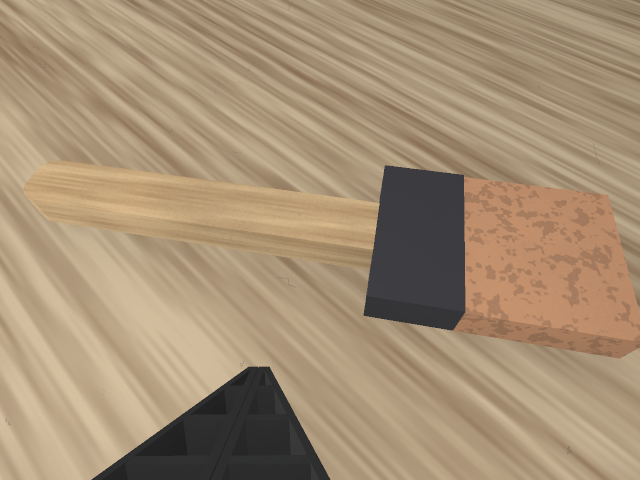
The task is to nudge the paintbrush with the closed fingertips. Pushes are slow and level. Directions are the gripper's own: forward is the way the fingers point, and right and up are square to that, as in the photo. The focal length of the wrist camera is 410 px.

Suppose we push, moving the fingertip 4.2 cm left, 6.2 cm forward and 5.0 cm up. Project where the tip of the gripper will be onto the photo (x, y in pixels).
(163, 165)

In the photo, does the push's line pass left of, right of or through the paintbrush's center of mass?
Left of it

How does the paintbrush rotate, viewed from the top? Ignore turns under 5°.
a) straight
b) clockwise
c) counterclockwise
b
